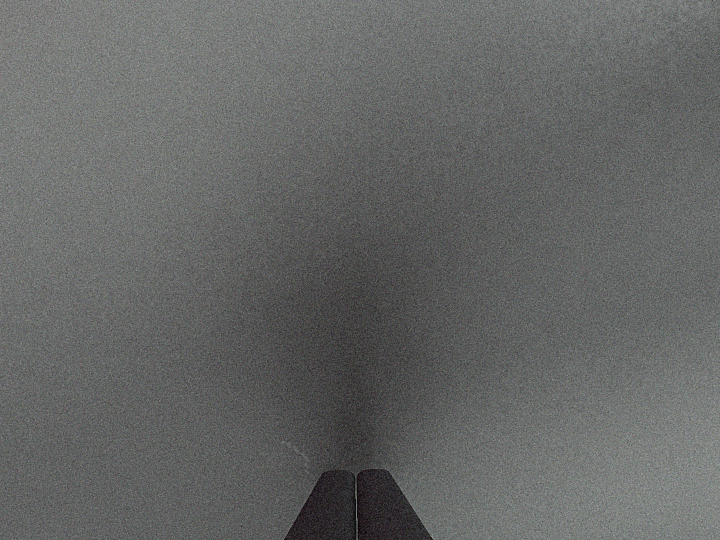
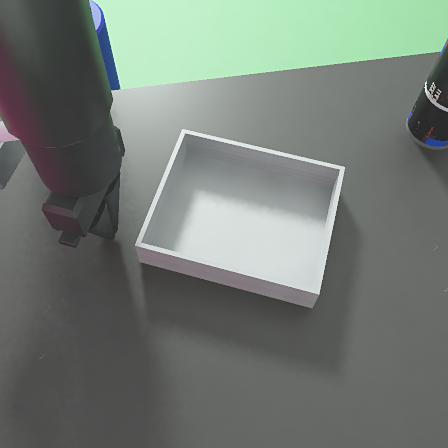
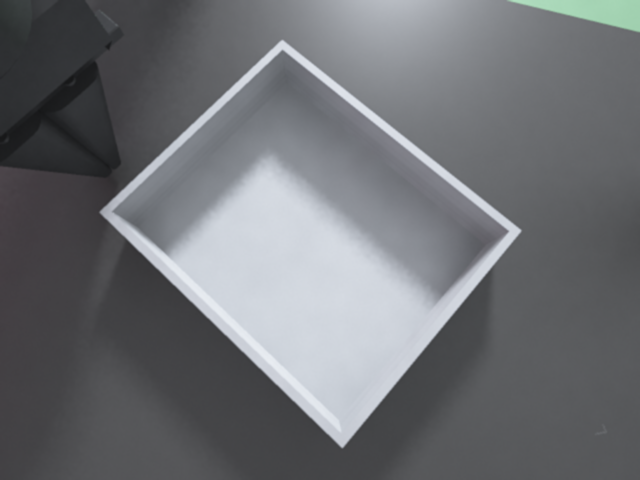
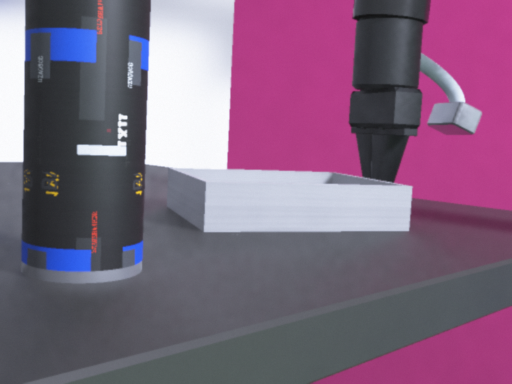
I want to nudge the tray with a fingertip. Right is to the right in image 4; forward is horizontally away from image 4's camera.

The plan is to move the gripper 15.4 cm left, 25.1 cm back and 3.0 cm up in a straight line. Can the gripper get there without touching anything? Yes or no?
No
